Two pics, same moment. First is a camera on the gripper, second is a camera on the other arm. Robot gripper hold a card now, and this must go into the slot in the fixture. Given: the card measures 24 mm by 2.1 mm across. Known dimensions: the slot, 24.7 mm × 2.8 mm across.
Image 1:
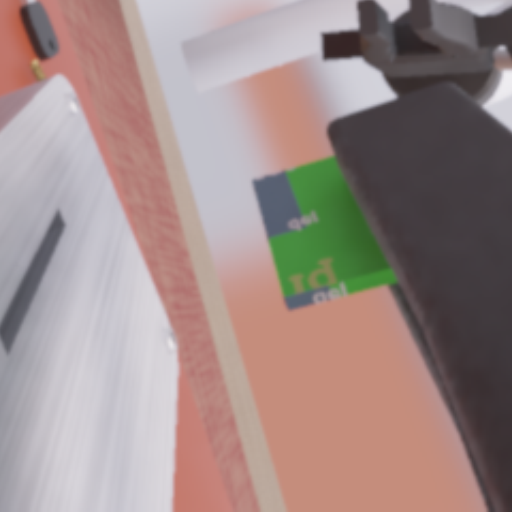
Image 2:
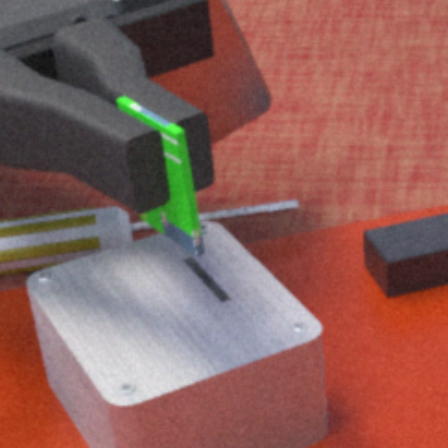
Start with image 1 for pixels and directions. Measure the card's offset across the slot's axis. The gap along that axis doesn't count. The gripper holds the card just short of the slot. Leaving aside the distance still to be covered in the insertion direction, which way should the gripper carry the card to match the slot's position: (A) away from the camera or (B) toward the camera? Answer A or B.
B
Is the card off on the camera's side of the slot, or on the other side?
the other side
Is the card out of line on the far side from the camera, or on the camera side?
On the far side from the camera, 19.1 mm.
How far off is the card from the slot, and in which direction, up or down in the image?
4.7 mm down
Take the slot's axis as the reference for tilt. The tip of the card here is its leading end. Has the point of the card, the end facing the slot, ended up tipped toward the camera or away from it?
Toward the camera
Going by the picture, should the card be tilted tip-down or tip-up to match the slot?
tip-down
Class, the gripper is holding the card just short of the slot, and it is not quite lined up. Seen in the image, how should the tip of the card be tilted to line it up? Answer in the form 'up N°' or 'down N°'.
down 2°
